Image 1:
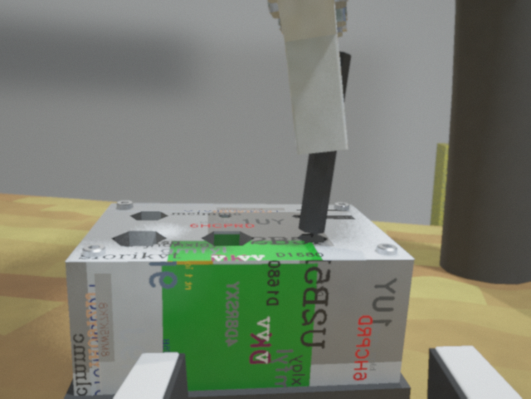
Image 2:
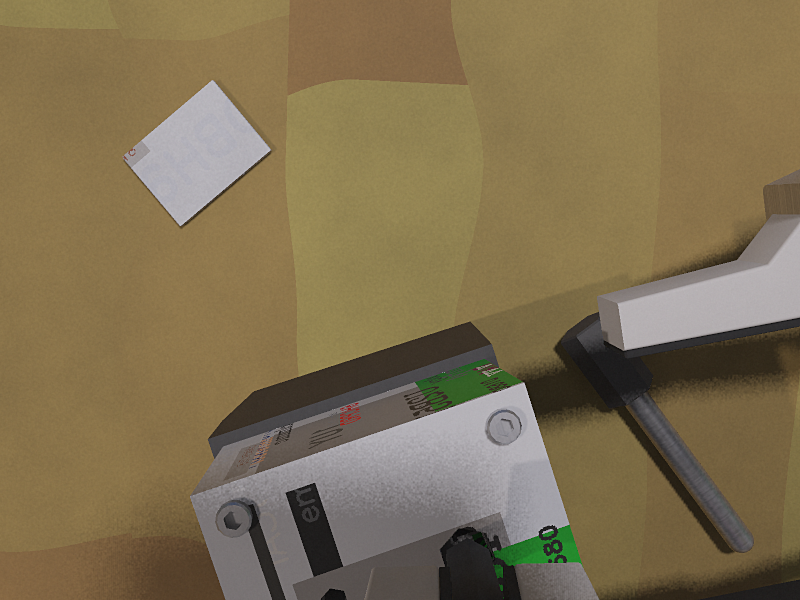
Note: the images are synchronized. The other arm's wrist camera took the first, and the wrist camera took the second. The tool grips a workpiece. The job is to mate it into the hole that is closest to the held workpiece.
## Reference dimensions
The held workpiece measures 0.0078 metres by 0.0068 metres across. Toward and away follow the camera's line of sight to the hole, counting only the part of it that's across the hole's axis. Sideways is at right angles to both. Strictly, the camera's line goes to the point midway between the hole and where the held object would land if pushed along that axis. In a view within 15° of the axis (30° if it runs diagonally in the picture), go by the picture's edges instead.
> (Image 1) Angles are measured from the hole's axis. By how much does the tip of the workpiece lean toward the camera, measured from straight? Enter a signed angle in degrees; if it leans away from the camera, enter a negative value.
6°
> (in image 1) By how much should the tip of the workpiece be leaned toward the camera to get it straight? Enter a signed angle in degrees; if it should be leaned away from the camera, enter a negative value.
-6°
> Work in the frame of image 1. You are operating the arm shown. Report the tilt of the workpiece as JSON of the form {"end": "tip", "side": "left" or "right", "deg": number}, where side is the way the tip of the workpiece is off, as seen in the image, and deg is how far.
{"end": "tip", "side": "left", "deg": 5}
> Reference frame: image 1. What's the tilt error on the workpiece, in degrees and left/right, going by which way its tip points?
5° left
